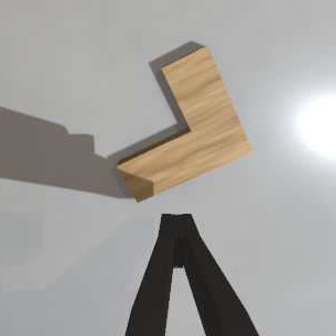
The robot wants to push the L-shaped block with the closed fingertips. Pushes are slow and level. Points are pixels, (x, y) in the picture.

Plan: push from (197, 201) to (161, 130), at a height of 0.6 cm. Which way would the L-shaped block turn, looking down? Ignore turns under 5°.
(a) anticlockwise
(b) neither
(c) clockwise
c
